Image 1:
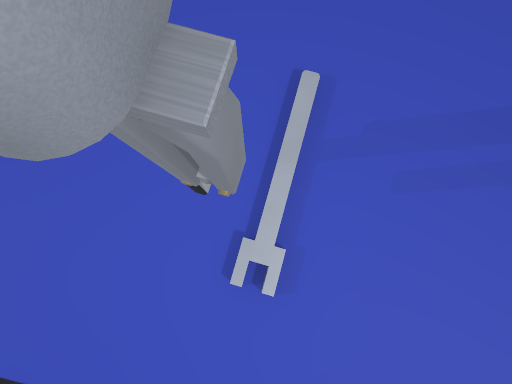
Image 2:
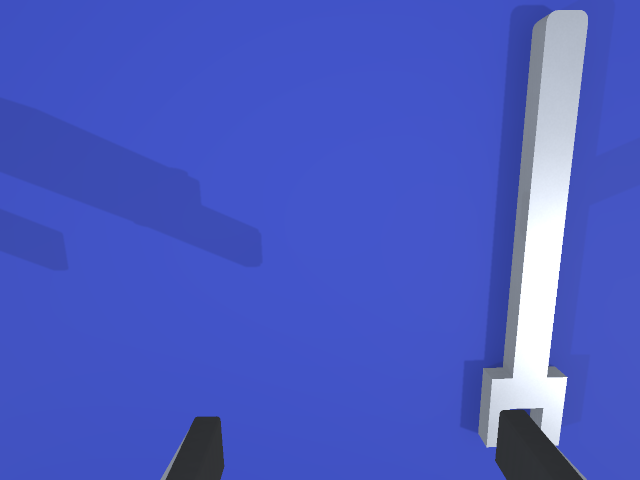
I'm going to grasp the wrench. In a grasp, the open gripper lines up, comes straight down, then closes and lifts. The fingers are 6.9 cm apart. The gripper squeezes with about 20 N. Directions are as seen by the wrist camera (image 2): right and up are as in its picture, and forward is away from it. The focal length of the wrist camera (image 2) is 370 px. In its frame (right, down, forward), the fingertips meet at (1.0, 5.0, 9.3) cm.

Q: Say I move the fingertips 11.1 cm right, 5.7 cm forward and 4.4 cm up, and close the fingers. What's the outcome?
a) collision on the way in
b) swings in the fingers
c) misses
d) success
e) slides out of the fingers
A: a

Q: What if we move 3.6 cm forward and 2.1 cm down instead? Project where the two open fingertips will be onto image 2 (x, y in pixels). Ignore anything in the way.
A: (250, 444) and (447, 439)

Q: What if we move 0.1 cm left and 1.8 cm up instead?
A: (219, 371) and (493, 365)
